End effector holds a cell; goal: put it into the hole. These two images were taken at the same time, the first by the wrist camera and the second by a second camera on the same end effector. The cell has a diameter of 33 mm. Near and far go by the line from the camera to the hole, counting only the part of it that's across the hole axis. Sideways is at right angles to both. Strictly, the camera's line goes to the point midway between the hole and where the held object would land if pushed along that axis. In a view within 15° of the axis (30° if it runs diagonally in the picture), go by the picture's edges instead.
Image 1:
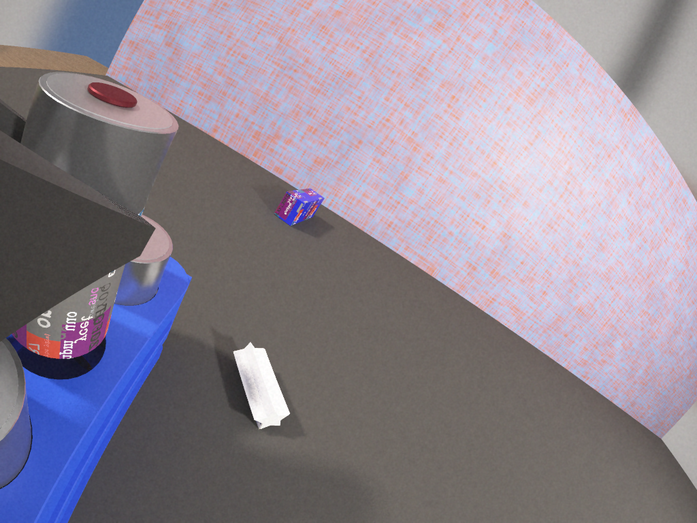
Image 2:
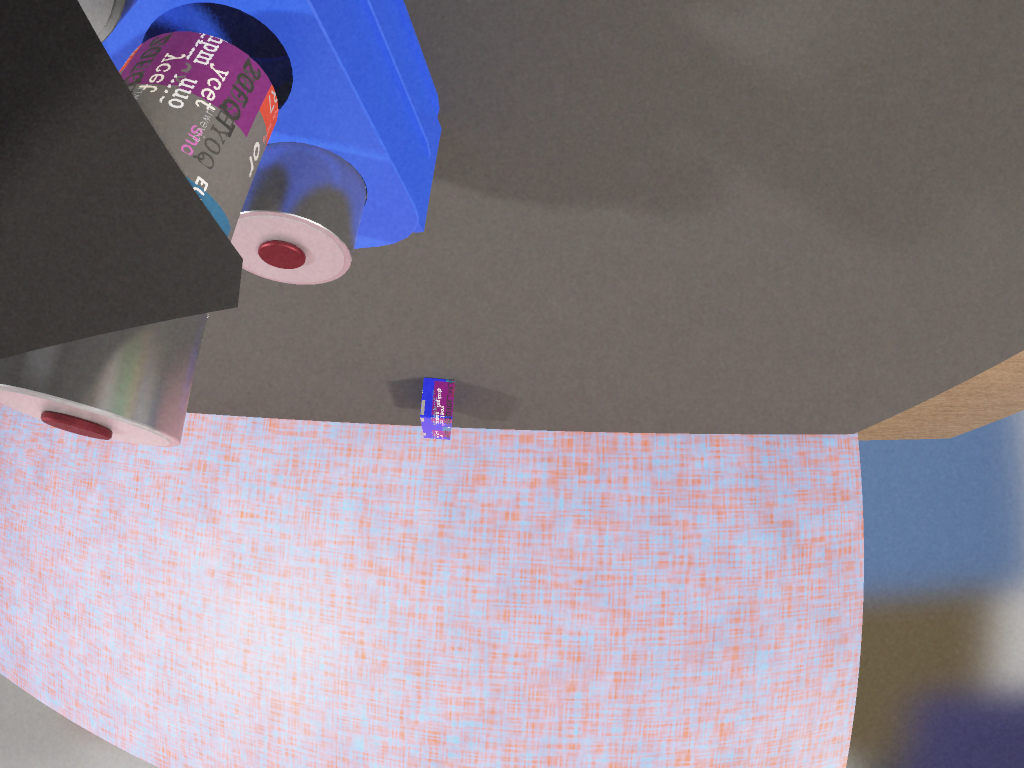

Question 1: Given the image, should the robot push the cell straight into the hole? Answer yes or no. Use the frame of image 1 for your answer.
Yes. It's lined up and straight, so guide it straight in.

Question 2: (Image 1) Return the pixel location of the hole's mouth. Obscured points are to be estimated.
(55, 332)

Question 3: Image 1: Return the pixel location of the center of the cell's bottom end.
(56, 312)

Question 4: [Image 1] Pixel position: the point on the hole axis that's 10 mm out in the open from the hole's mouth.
(57, 308)

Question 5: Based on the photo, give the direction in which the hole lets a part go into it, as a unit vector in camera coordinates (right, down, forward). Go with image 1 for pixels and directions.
[-0.55, 0.78, 0.31]

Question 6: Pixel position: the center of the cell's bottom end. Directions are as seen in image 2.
(198, 98)

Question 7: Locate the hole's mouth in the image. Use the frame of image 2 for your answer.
(213, 70)

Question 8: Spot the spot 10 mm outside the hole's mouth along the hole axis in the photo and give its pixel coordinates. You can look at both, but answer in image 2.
(194, 104)

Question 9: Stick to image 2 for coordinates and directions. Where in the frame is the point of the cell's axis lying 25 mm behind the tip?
(145, 204)

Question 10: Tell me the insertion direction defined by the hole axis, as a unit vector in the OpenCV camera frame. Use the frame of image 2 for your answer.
[0.05, -0.95, 0.30]

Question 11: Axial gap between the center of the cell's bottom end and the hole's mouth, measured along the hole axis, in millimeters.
8.2 mm

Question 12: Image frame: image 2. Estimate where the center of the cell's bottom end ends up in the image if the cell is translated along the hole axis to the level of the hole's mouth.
(214, 70)

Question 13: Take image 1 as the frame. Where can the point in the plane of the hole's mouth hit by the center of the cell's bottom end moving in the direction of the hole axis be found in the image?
(54, 332)
